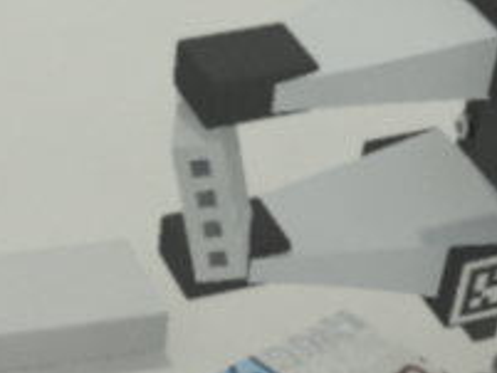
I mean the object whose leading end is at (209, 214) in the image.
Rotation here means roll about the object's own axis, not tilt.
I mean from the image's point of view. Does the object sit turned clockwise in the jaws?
no
